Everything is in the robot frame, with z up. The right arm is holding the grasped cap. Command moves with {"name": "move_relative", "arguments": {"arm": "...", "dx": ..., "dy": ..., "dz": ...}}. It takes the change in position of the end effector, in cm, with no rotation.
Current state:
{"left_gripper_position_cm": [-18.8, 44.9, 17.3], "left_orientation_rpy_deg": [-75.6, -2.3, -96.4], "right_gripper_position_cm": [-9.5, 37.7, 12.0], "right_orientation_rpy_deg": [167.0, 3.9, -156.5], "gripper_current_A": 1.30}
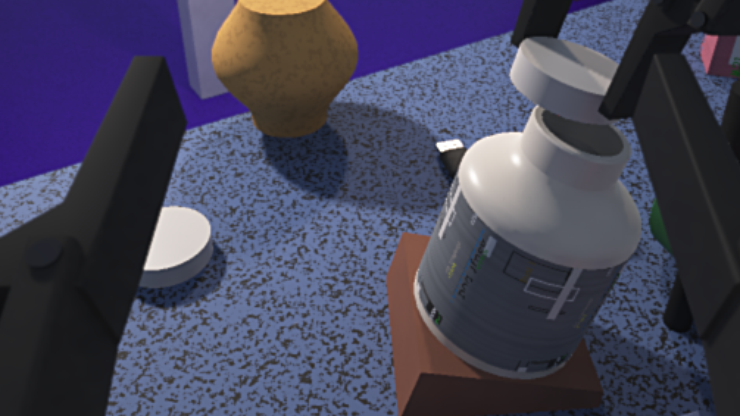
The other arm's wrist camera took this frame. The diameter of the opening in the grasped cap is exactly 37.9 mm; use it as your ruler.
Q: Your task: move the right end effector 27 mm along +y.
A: {"name": "move_relative", "arguments": {"arm": "right", "dx": 0.0, "dy": 2.7, "dz": 0.0}}

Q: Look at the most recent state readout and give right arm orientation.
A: [167.0, 3.9, -156.5]
